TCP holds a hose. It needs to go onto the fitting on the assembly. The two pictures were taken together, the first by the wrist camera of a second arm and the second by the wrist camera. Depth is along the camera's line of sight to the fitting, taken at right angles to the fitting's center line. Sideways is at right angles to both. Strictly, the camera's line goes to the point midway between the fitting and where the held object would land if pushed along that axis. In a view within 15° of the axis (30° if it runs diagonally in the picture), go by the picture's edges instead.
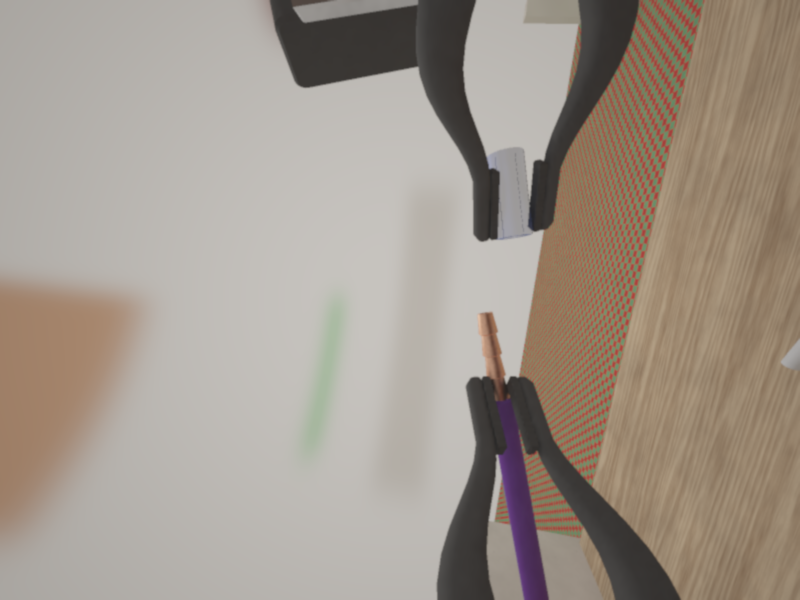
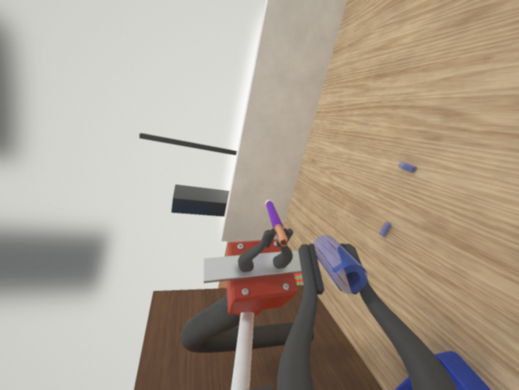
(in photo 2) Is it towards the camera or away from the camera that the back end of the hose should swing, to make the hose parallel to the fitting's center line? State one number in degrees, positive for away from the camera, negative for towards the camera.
-4
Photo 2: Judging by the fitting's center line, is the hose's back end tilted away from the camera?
yes
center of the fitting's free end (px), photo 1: (484, 313)
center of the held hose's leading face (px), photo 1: (513, 237)
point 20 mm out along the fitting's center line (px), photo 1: (472, 244)
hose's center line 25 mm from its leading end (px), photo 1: (504, 154)
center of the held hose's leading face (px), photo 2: (324, 246)
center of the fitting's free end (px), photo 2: (283, 242)
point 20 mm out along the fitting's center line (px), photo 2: (290, 260)
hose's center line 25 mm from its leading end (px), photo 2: (352, 279)
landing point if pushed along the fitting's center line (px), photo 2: (311, 230)
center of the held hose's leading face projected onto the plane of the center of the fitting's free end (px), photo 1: (525, 303)
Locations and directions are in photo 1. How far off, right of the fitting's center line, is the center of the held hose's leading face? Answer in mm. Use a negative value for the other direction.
12
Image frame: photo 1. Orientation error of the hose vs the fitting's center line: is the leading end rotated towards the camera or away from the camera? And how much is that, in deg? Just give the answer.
away, 1°
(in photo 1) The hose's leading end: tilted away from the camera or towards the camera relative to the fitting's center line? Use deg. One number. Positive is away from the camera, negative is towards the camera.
1
